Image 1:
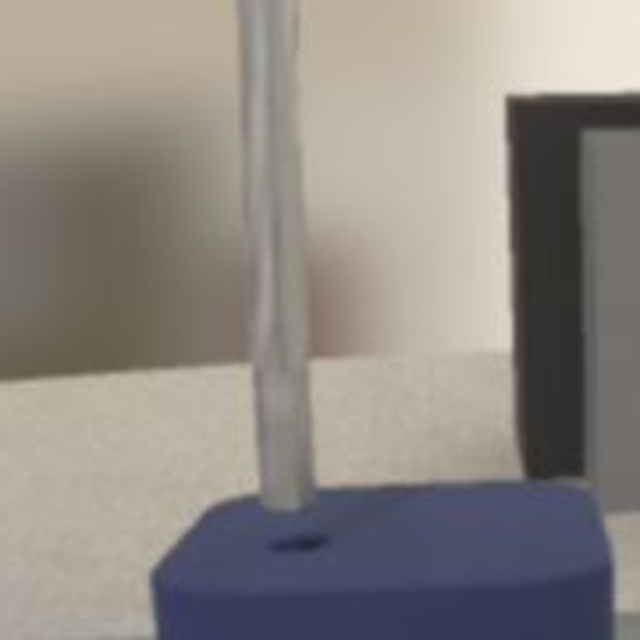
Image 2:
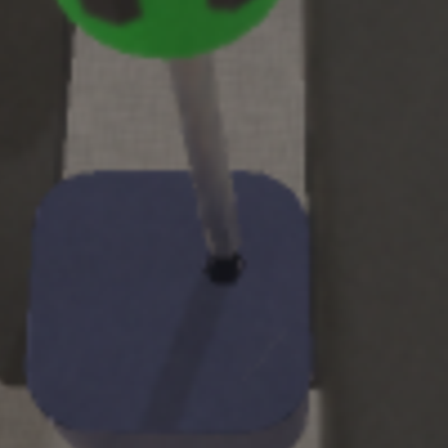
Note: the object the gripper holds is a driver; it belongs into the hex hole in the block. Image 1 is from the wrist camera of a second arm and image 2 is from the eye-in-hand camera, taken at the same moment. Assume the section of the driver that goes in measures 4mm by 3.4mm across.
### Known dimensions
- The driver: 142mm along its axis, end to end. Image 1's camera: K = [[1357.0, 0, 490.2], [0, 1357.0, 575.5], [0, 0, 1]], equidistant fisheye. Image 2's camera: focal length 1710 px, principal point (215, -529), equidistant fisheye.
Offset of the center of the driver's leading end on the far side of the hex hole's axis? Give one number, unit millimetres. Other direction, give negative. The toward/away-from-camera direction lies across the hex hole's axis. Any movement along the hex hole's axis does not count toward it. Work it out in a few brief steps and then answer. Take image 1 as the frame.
Image 1: tip at (288, 506), hex hole at (297, 542)
Image 2: tip at (223, 243), hex hole at (223, 267)
Let g be the gap along the axis, d the offset away from image 1's camera, and s the offset to the right in image 1
s ≈ -0.5 mm
In image 1 it looks 2.5 mm out along the axis: 0.97 g + 0.24 d = 2.5
In image 2 it looks 2.7 mm out along the axis: 0.25 g - 0.97 d - 0.02 s = 2.7
Solving: g = 3.1 mm, d = -2.0 mm
=> -2.0
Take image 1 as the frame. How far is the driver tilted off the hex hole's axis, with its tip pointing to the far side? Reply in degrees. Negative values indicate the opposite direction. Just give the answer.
3
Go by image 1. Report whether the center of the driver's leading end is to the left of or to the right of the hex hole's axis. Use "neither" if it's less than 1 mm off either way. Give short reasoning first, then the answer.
Tip at (288, 506), hex hole at (297, 542)
Gap along the axis ≈ 3.1 mm
Pushed straight in, it lands at (292, 550)
Its miss has a component of 6.4 px left
Scale that way ≈ 14.15 px/mm
Offset = 6.4 / 14.15 = 0.5 mm
=> neither
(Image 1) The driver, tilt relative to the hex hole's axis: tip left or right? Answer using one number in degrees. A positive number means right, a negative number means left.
-1
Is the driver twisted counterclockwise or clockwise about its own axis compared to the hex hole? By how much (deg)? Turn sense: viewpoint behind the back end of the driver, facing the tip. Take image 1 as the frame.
Can't tell exactly from this view: somewhere between 25 degrees clockwise and 4 degrees counterclockwise. A closer look or another angle would help.
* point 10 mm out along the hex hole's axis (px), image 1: (288, 403)
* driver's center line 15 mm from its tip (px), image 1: (277, 290)
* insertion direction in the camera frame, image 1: [0.04, 0.96, 0.27]
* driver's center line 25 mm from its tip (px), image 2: (209, 165)
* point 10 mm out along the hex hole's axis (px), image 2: (220, 244)
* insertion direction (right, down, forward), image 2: [0.04, 0.66, 0.75]
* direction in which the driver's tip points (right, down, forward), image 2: [0.06, 0.70, 0.71]
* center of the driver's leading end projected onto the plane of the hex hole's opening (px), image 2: (224, 250)
